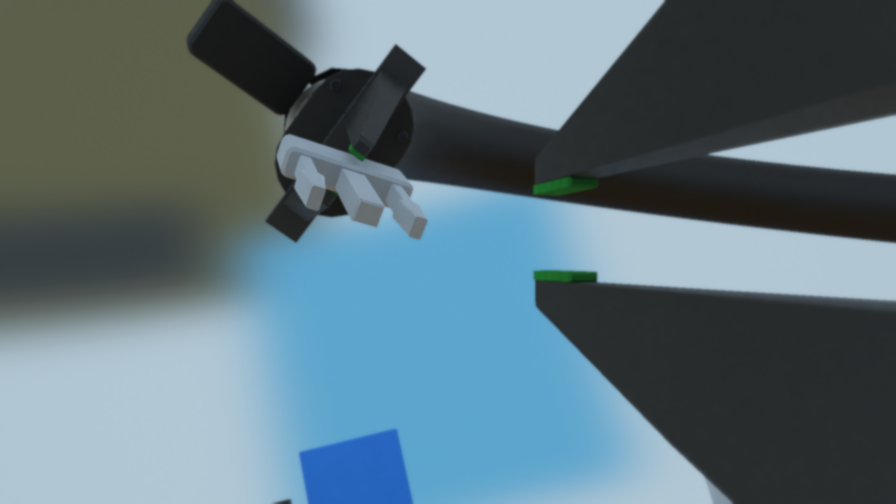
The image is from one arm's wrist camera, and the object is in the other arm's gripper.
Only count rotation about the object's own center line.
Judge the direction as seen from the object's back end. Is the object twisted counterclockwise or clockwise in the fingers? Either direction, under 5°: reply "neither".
Clockwise

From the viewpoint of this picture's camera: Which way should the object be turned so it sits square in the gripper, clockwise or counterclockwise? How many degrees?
Clockwise, 18°
